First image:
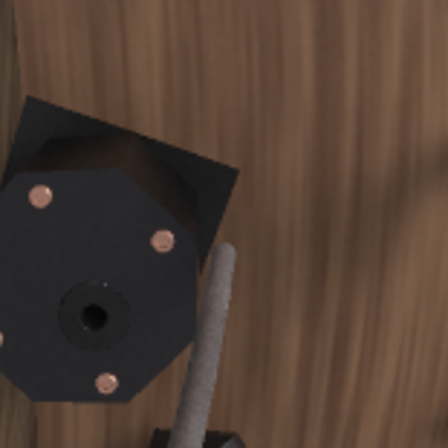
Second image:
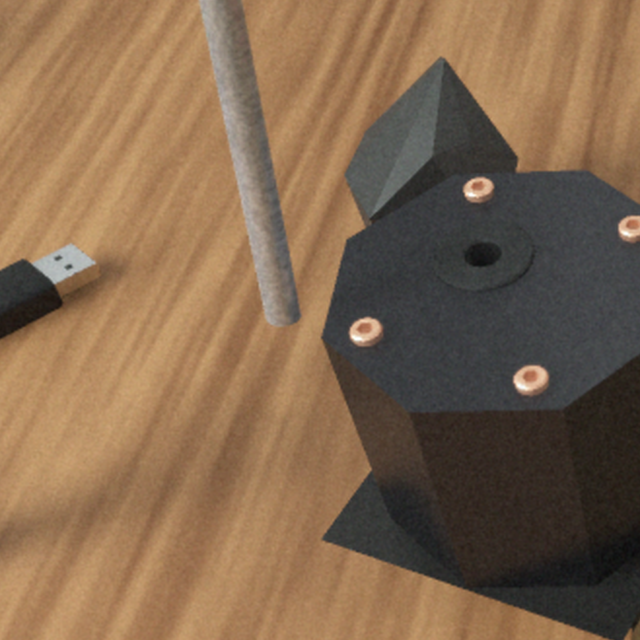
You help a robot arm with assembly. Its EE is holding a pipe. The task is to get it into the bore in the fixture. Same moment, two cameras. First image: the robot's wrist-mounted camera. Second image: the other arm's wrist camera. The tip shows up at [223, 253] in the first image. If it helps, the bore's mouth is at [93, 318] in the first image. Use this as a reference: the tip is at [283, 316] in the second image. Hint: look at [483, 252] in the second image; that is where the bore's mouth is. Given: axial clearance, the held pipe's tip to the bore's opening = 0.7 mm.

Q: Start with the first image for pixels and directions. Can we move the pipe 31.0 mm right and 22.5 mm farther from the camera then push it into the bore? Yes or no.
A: No. That move goes the wrong way. Tilt the pipe's tail end 4 degrees right and 10 degrees closer to the camera, pivoting on its tip. Shift the pipe 31.0 mm left and 22.5 mm farther from the camera. Then push it straight in.

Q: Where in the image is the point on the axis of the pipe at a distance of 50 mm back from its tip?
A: [203, 361]

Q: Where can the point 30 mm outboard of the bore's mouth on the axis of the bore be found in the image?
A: [77, 363]

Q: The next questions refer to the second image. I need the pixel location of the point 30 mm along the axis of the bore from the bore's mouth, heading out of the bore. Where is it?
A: [451, 116]

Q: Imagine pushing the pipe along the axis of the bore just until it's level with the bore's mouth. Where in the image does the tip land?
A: [284, 319]

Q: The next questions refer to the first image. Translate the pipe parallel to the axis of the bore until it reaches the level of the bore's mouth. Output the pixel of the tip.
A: [223, 253]

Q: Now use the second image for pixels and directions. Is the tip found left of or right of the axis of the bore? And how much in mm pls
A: left, 38.1 mm

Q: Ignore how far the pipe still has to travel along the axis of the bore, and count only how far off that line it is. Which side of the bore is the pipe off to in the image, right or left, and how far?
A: Left, 38.1 mm
